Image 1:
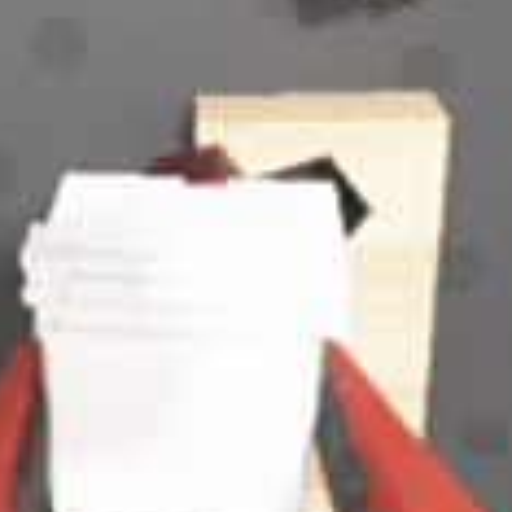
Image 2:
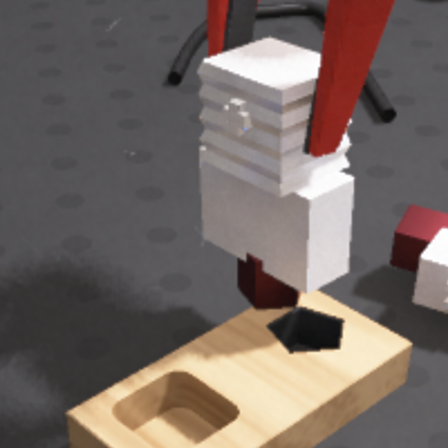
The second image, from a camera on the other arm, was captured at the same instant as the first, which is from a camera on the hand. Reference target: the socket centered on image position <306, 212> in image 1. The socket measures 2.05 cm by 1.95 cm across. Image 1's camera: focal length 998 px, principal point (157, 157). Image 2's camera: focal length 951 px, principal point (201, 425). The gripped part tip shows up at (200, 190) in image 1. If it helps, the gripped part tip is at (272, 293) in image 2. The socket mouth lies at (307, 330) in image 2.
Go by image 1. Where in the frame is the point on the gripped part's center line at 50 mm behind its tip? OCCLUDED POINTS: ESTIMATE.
(184, 364)
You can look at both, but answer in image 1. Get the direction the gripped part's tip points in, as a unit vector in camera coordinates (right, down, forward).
[0.08, -0.40, 0.91]
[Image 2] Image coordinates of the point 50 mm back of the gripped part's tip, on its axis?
(274, 122)
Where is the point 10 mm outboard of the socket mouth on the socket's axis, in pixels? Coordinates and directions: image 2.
(310, 299)
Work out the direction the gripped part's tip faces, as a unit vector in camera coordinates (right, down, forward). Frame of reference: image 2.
[0.04, 0.76, 0.65]
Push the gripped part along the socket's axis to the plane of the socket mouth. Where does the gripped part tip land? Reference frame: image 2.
(272, 295)
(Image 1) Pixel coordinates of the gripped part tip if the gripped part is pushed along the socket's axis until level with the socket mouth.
(200, 189)
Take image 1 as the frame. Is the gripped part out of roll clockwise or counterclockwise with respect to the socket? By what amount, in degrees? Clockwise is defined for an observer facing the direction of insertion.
Clockwise, 2 deg
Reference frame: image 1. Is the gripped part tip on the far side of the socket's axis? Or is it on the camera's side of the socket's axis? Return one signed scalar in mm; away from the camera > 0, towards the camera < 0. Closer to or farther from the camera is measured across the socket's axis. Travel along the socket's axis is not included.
-6.9
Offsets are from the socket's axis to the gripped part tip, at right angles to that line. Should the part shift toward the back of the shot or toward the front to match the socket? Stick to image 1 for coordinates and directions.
Toward the back
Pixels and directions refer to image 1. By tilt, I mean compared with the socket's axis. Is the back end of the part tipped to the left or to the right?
left
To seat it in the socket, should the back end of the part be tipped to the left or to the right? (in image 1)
right
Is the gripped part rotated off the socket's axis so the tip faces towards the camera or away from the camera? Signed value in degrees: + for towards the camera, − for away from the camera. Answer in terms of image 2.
2
